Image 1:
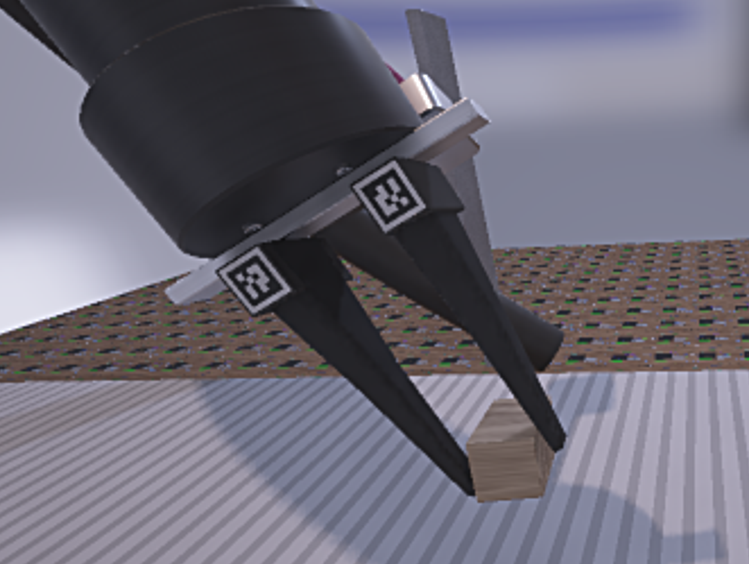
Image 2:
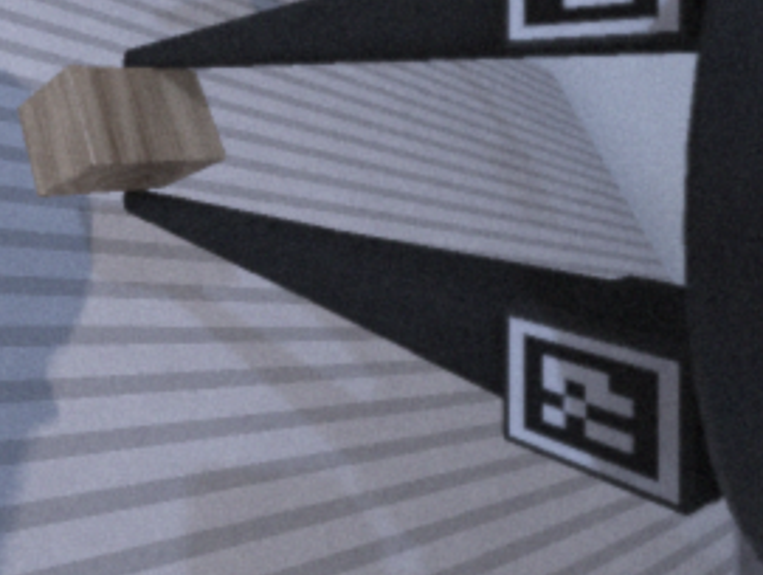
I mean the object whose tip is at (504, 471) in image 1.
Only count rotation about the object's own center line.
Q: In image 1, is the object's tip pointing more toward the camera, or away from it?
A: Toward

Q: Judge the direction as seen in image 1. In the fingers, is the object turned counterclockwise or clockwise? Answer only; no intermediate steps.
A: Clockwise

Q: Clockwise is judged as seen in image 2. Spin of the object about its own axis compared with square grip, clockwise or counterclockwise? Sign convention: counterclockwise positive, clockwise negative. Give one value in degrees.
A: 26
